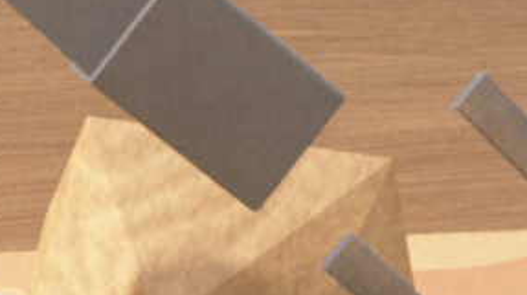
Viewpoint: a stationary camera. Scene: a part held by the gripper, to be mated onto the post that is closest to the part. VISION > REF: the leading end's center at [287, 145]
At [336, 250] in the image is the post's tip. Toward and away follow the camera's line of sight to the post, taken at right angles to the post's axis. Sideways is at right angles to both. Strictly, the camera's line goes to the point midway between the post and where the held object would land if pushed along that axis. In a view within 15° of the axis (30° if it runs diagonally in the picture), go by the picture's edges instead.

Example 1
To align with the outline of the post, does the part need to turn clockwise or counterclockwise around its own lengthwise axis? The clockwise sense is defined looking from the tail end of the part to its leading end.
counterclockwise
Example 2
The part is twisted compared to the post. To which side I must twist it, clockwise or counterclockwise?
Counterclockwise
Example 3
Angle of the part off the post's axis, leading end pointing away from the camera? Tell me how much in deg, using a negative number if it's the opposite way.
-10
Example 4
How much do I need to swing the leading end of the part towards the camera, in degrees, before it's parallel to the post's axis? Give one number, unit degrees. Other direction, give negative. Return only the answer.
-10
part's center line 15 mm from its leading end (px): [188, 66]
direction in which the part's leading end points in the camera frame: [0.71, 0.54, 0.44]
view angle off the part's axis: 71°
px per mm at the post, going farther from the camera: 4.4
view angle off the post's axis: 59°
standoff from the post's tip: 1.3 cm
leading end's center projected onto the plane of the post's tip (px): [356, 209]
